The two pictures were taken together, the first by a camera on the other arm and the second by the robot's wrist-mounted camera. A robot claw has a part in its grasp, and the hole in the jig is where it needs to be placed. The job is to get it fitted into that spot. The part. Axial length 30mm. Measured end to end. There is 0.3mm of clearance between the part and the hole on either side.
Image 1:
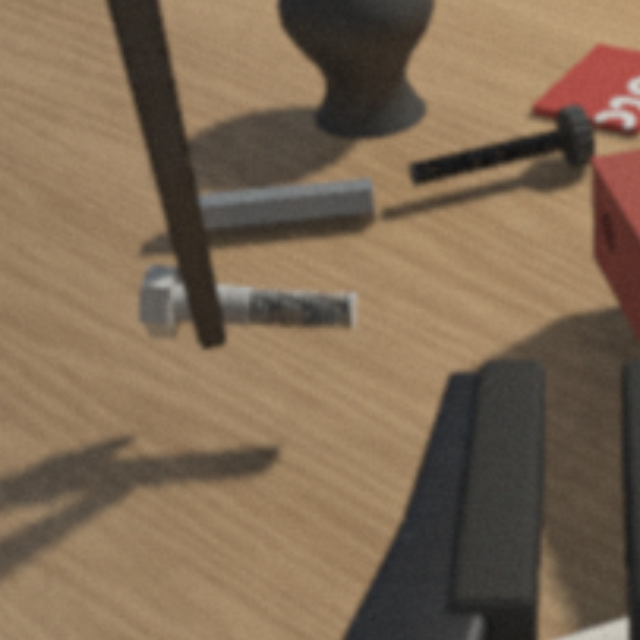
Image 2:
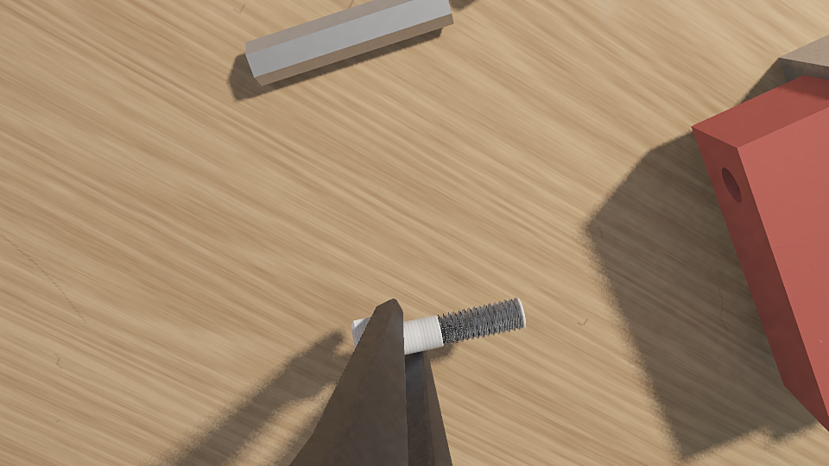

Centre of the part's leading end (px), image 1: [355, 312]
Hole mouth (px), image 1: [608, 232]
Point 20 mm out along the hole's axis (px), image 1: [484, 255]
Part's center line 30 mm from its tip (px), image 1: [148, 301]
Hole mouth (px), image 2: [731, 185]
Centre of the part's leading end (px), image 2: [521, 312]
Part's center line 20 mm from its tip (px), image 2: [413, 336]
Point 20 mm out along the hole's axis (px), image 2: [621, 233]
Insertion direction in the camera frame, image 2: [0.90, -0.41, -0.12]
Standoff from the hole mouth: 0.0415 m
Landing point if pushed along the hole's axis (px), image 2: [740, 217]
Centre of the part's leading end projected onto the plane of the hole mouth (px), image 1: [622, 260]
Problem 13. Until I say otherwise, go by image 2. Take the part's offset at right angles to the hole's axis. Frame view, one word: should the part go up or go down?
up
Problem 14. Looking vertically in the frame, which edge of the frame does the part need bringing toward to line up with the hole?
The top edge
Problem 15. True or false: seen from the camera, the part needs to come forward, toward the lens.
True
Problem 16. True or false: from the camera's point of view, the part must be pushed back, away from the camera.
False
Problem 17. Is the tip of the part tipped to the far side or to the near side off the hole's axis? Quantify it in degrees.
Far side, 12°
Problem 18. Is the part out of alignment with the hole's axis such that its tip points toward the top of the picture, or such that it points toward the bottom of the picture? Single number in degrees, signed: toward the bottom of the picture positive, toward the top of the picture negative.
11
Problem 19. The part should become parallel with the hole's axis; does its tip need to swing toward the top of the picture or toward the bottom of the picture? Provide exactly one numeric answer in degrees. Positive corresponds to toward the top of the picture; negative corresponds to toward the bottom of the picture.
11
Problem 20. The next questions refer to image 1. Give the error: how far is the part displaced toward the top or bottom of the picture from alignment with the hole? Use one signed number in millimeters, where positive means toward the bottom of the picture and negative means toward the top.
+4.7 mm
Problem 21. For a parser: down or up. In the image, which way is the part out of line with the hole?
down
